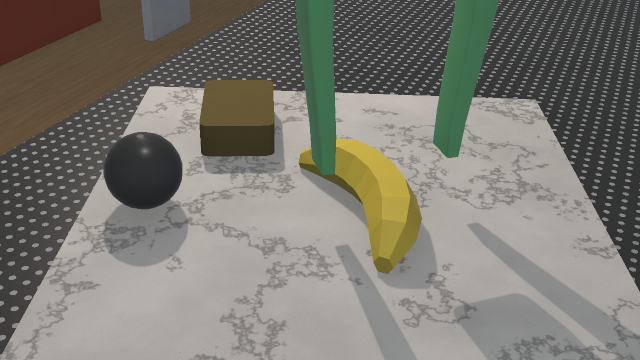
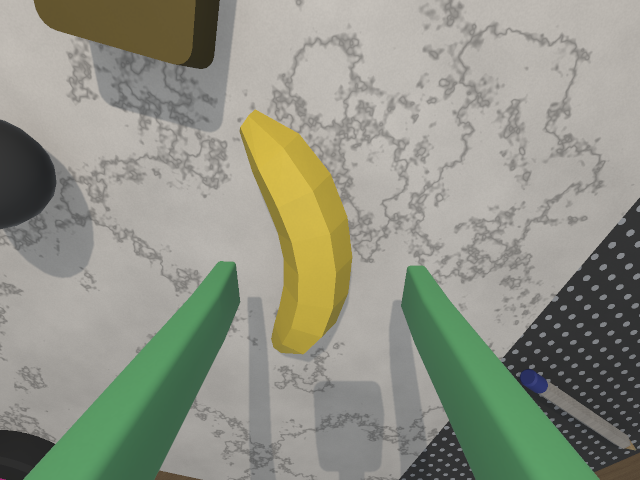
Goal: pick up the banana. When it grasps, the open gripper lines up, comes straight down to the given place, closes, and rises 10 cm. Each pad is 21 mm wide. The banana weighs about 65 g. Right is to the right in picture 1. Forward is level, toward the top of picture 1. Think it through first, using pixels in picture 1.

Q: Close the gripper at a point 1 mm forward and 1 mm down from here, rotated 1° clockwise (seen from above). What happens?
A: Open fingertips: (329, 165) and (440, 151)
Their height above the table: 33 mm
Way in: clear.
Between the pads: nothing. They close 5 mm short of it.
Answer: The fingers miss it, and close on air.
